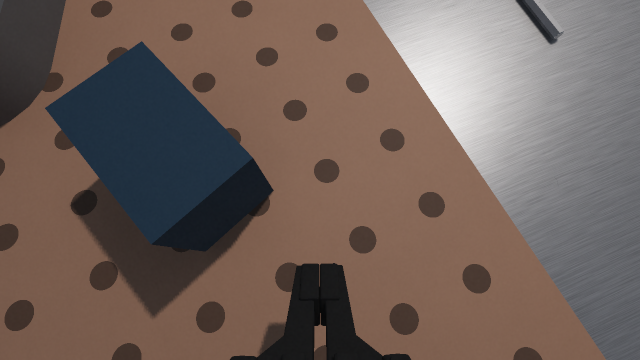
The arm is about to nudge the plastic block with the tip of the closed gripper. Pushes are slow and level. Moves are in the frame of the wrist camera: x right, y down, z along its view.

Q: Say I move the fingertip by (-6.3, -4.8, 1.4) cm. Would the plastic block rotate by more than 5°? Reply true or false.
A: false

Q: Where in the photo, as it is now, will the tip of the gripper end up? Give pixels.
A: (185, 163)

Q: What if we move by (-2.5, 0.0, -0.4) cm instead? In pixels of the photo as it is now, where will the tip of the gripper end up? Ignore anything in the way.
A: (257, 280)

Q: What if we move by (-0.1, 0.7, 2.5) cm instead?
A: (318, 273)

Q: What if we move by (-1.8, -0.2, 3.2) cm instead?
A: (286, 252)

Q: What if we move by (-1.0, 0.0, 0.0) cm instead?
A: (295, 276)

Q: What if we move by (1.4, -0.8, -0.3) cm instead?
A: (353, 259)
